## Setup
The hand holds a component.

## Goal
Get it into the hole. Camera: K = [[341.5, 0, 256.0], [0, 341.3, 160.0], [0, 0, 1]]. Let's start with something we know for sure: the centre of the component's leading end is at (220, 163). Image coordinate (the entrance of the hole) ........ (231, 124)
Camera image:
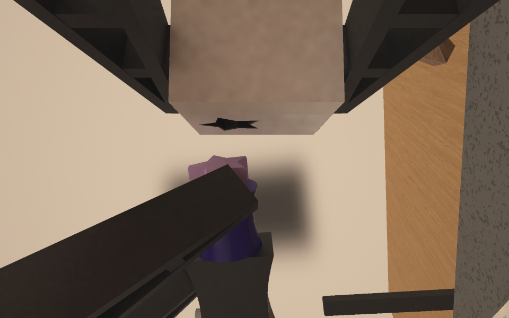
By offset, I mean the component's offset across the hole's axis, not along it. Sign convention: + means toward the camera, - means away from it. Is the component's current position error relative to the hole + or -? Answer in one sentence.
The error is +.
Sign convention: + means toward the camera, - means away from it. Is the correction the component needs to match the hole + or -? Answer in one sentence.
The correction is -.
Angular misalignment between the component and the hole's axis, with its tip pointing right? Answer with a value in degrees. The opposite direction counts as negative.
-6
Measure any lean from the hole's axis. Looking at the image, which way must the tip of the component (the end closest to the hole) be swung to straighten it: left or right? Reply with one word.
right
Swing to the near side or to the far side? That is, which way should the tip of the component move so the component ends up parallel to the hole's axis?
Far side
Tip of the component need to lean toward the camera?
No
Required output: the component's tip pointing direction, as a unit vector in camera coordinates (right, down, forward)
[-0.07, -0.95, -0.31]
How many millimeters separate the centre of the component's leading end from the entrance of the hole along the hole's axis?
10.4 mm
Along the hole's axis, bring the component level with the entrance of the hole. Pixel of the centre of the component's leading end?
(220, 121)
